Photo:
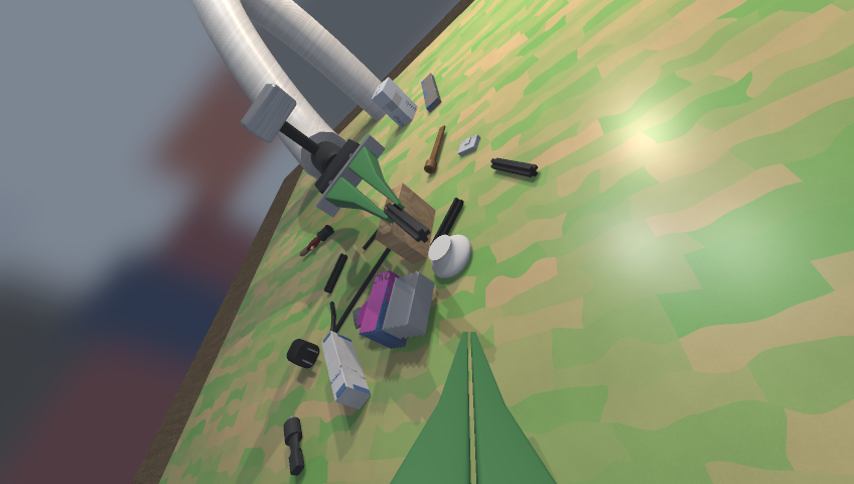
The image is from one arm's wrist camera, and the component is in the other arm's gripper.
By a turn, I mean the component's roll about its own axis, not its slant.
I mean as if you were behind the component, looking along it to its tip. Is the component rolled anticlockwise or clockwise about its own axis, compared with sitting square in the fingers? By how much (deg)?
anticlockwise, 20°
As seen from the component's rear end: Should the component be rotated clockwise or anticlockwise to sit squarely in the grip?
clockwise
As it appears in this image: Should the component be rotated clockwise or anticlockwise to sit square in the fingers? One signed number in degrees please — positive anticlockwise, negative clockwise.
+20
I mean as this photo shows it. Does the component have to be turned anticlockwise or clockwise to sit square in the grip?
anticlockwise
